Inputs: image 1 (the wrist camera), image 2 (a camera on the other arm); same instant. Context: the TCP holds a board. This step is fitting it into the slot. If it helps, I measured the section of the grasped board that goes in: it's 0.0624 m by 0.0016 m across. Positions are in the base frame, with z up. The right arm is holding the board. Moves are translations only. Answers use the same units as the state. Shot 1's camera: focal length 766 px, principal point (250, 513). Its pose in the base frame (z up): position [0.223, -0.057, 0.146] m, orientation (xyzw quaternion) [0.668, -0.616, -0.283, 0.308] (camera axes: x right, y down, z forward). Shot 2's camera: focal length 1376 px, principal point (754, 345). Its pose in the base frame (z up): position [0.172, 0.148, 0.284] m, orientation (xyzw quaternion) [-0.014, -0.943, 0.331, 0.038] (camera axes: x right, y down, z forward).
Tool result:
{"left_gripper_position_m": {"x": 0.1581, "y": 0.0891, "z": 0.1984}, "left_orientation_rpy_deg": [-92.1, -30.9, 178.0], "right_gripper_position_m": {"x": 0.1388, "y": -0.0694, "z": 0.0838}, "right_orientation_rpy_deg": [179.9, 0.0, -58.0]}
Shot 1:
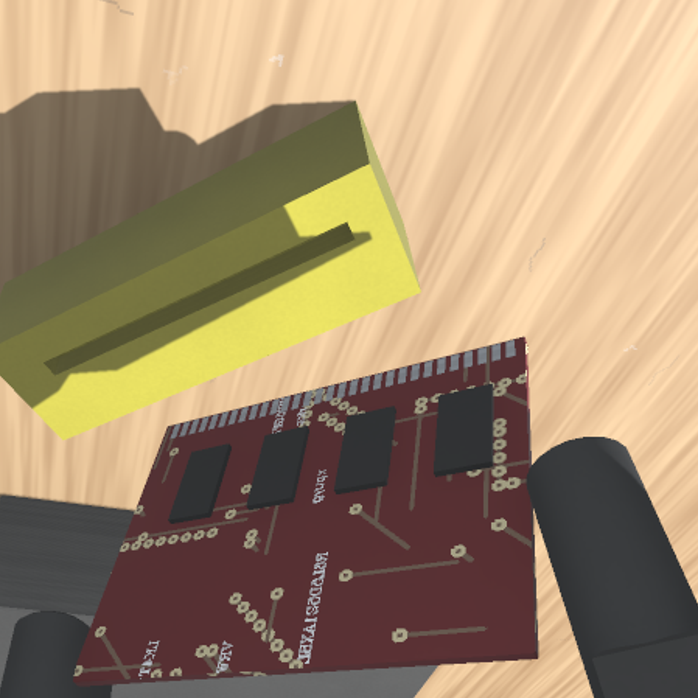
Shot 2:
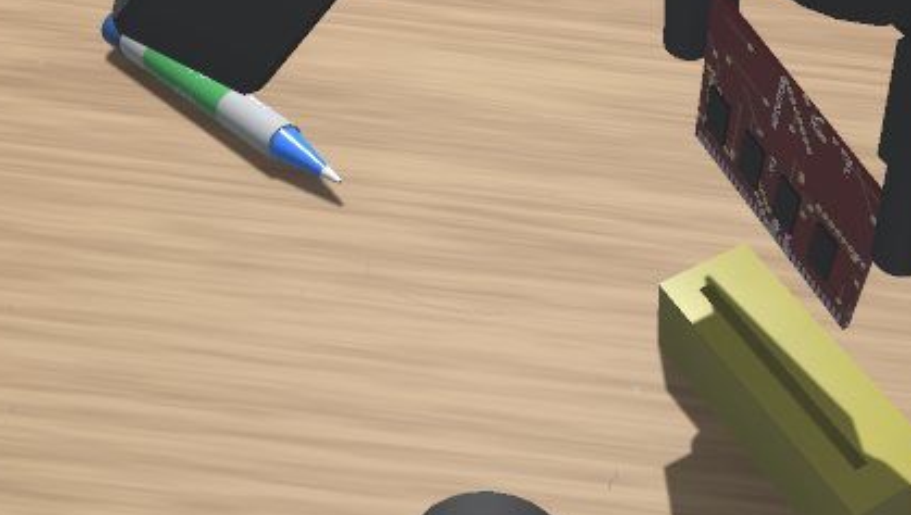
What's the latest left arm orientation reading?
[-92.1, -30.9, 178.0]

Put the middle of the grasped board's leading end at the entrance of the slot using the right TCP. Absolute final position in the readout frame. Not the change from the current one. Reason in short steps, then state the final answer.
Now at {"x": 0.1388, "y": -0.0694, "z": 0.0838}
Move by {"x": -0.0029, "y": 0.0238, "z": -0.0248}
x: 0.1388 - 0.0029 = 0.1359
y: -0.0694 + 0.0238 = -0.0456
z: 0.0838 - 0.0248 = 0.0590
=> {"x": 0.1359, "y": -0.0456, "z": 0.0590}

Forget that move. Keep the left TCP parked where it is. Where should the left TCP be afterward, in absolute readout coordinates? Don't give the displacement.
{"x": 0.1581, "y": 0.0891, "z": 0.1984}
